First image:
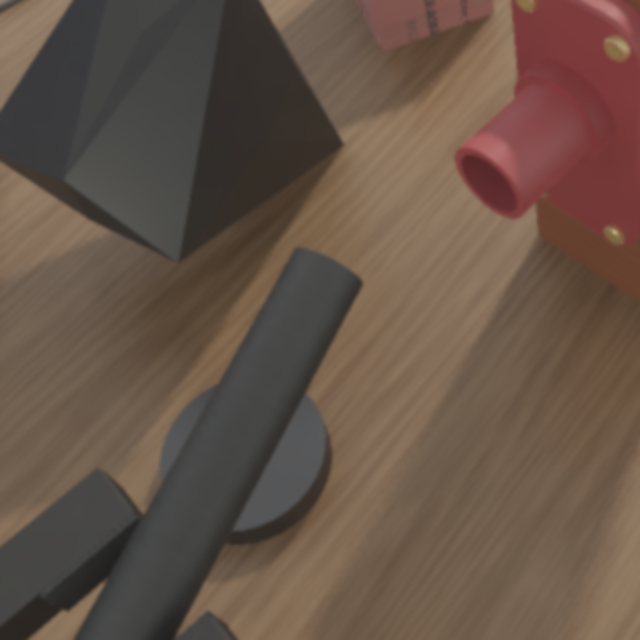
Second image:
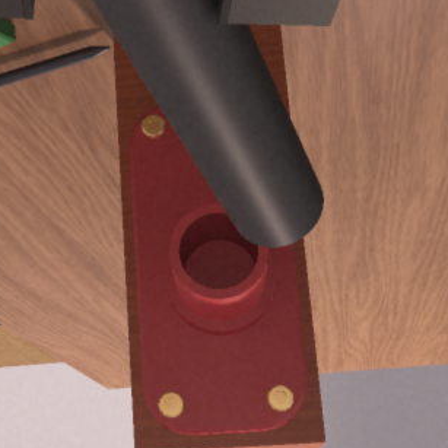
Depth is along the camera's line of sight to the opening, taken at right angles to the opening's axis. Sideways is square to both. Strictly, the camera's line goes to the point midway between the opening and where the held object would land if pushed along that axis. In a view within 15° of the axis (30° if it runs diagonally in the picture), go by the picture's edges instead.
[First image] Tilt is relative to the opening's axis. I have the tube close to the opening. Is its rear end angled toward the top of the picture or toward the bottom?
Bottom
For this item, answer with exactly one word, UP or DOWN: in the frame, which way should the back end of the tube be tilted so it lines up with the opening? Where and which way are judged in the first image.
UP
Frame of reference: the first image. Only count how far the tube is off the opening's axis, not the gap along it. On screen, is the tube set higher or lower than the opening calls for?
higher
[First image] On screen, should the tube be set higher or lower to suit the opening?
lower
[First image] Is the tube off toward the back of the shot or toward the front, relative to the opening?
Toward the back
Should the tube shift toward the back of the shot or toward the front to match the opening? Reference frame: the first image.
Toward the front
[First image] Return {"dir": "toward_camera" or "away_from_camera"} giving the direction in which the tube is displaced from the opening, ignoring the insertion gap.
{"dir": "away_from_camera"}
